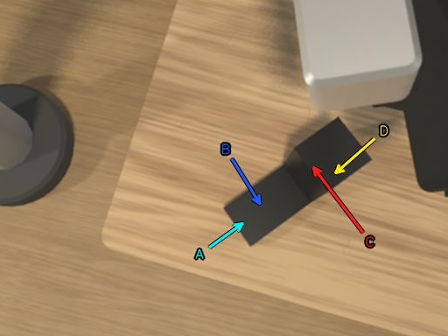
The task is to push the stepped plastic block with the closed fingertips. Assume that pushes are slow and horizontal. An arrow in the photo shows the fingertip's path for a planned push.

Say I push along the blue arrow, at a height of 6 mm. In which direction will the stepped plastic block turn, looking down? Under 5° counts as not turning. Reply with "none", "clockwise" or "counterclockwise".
counterclockwise
